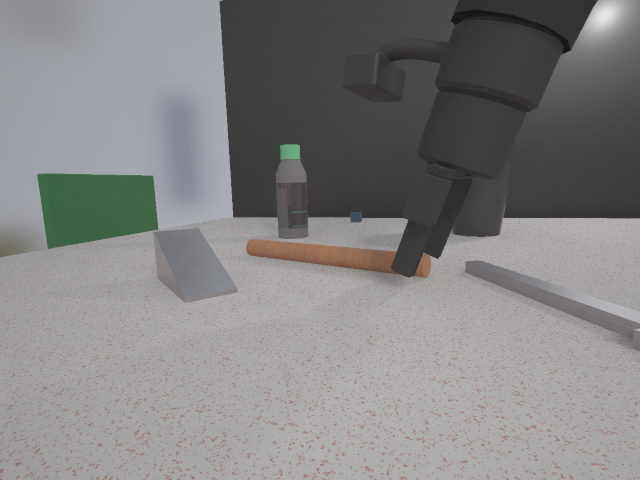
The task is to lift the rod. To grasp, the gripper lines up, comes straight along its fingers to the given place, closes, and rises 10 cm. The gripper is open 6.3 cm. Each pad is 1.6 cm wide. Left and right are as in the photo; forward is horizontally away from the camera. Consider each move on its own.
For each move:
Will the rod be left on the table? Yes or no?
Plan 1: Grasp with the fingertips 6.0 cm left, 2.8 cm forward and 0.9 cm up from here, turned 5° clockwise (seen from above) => Yes
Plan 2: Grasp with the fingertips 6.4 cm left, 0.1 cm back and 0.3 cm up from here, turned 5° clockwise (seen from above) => Yes
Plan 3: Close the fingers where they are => No
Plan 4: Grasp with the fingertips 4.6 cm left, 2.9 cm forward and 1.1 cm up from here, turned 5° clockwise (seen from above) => Yes
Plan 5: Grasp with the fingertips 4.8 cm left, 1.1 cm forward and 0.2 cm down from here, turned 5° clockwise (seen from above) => No
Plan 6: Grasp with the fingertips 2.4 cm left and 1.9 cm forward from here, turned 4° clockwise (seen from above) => No
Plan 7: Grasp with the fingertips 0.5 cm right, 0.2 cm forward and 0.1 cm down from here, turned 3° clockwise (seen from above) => No
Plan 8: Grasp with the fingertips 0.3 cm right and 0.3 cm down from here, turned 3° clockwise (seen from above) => No
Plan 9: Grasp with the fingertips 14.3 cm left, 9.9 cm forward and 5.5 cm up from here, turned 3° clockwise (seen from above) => Yes
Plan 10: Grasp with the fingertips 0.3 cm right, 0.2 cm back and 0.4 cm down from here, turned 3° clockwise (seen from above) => No
